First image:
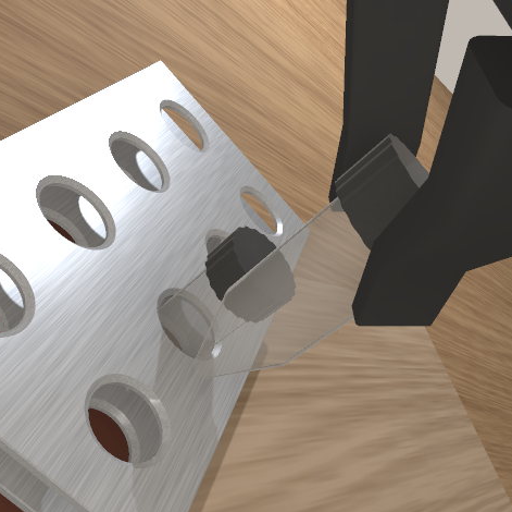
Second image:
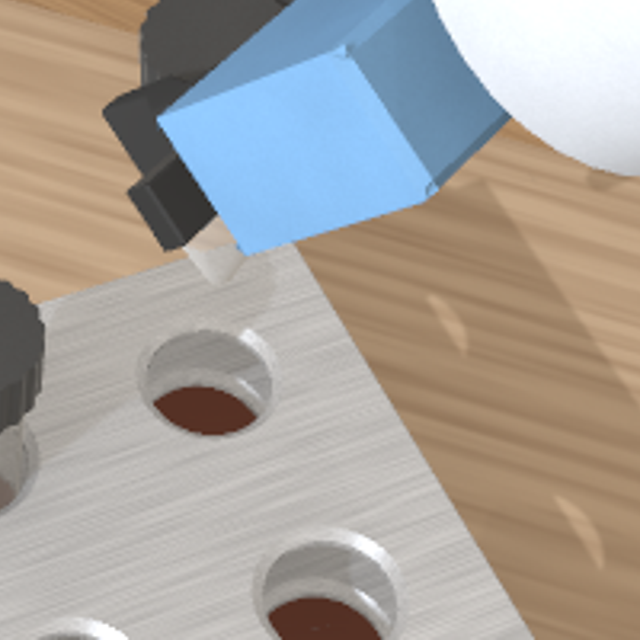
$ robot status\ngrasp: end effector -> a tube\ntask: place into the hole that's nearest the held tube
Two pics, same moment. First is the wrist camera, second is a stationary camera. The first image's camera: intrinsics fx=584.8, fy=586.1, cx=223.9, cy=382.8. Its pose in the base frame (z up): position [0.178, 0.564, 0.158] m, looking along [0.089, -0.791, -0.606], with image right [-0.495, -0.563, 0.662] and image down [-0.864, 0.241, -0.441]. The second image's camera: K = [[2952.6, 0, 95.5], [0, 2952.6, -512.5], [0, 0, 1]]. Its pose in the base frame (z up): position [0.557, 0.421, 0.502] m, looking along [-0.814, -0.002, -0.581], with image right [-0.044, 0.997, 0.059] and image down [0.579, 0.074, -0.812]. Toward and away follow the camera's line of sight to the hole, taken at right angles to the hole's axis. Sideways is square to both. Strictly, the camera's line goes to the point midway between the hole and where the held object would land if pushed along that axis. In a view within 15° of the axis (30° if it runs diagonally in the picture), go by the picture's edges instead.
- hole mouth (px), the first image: [130, 419]
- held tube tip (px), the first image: [201, 369]
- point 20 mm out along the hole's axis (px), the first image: [174, 387]
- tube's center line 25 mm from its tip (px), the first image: [277, 311]
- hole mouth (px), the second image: [209, 376]
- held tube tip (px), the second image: [219, 272]
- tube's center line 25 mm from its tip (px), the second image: [218, 184]
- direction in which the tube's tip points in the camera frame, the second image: [0.03, 0.79, 0.61]
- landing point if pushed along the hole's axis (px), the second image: [206, 376]
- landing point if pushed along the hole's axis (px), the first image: [131, 419]
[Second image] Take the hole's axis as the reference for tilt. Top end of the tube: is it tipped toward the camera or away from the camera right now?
toward
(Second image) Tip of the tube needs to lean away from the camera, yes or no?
No
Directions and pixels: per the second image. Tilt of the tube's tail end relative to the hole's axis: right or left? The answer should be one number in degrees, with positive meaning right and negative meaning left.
-5
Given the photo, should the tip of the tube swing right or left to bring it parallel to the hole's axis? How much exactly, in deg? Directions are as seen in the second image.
5° left
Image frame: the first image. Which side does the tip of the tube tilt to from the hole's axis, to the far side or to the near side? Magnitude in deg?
5° to the near side
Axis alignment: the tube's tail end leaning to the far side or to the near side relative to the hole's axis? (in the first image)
far side
